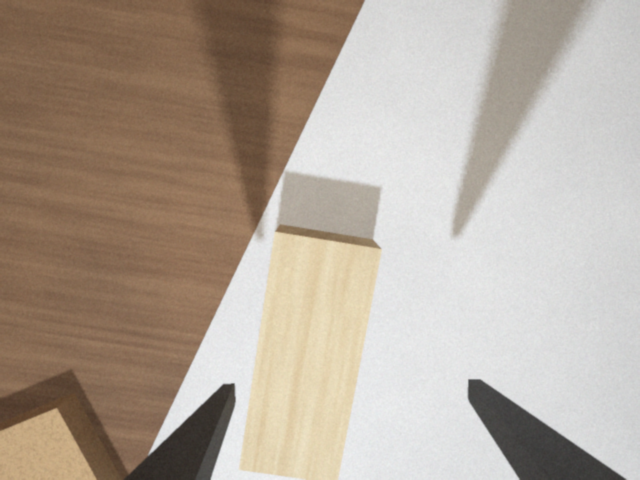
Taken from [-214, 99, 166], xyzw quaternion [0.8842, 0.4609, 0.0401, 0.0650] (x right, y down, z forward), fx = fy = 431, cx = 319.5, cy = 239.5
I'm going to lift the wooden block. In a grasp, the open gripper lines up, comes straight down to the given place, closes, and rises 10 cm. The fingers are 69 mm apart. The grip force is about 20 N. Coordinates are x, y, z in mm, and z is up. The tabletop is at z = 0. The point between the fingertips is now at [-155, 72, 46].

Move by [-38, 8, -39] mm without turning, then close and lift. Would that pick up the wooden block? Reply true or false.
true

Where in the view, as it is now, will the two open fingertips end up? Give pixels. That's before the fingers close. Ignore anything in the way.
[210, 249] and [395, 247]
